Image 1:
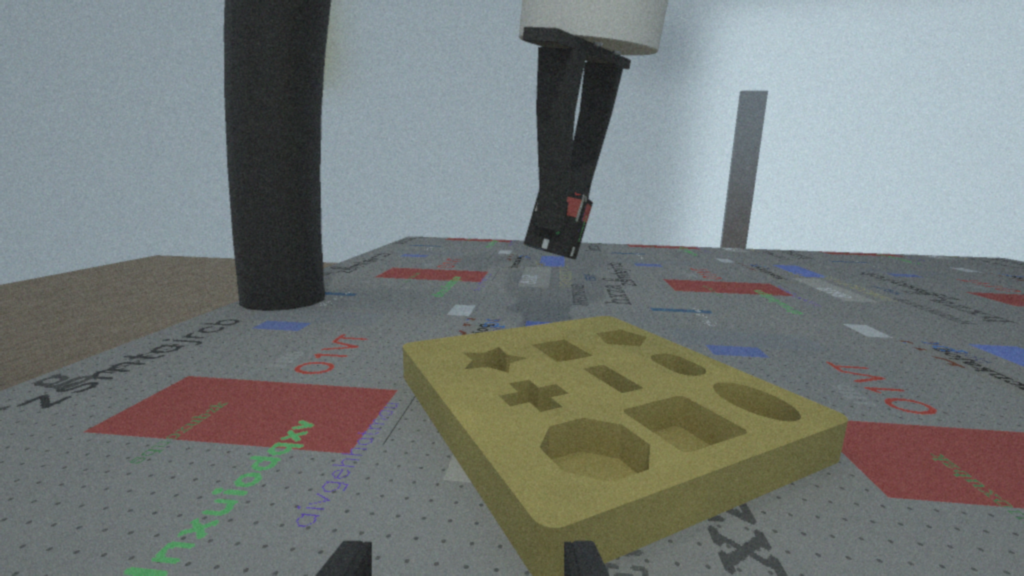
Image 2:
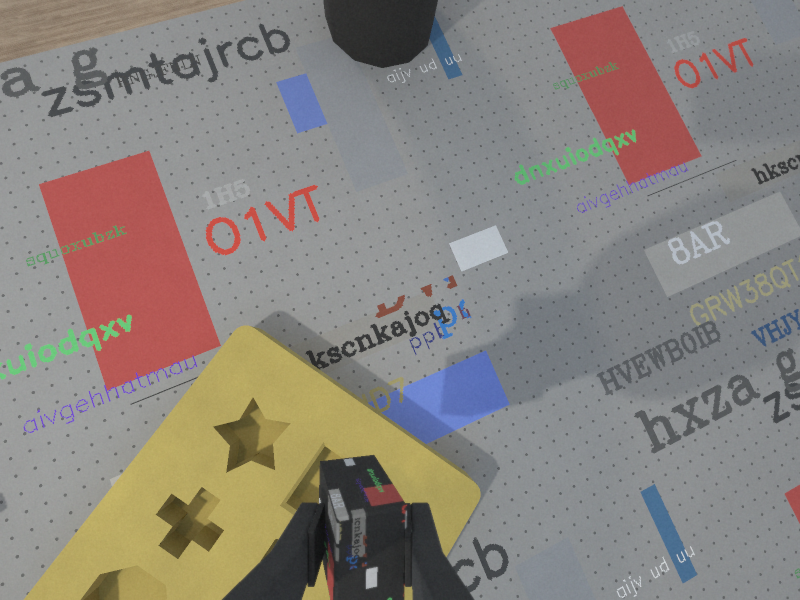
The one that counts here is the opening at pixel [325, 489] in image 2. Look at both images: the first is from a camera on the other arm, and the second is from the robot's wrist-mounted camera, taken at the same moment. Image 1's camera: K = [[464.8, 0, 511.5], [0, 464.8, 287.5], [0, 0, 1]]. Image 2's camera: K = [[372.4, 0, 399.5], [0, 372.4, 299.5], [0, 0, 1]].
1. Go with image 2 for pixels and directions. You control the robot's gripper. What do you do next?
Tilt the held block's tail end 15 degrees to the left and 7 degrees nearer to the camera, pivoting on its leading end. Roll it 35 degrees clockwise, as seen from its tail end. Move the held block 9.7 mm to the left and 18.9 mm further from the camera. Then guide it straight in.

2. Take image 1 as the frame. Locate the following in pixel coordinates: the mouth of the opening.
(561, 347)

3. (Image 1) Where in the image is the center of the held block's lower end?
(549, 252)

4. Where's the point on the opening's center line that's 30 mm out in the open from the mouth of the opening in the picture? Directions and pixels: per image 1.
(564, 302)

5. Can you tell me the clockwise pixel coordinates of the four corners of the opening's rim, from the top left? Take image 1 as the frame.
(530, 341), (564, 336), (595, 353), (558, 360)

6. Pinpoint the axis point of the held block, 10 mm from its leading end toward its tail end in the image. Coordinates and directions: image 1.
(554, 237)

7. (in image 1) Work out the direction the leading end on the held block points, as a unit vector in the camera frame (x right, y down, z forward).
[-0.28, 0.96, 0.09]

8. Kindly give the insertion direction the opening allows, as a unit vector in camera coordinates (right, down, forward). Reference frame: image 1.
[-0.02, 0.97, 0.23]

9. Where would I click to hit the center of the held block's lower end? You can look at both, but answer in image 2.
(346, 494)

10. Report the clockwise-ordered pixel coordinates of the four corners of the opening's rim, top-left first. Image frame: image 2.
(324, 446), (364, 474), (326, 532), (285, 504)

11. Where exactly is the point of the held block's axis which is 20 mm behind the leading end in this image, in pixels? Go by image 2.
(357, 524)

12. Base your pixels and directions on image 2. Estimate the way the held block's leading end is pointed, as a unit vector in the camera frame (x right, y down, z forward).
[-0.33, -0.02, 0.94]

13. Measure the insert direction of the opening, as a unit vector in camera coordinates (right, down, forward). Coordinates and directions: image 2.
[-0.10, 0.15, 0.98]

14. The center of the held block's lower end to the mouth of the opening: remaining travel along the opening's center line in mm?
57.7 mm

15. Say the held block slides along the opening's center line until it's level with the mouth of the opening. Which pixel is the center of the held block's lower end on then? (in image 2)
(350, 455)

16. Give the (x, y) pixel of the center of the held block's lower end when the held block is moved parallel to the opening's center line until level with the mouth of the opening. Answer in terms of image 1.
(546, 337)

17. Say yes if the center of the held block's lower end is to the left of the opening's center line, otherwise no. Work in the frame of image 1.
yes
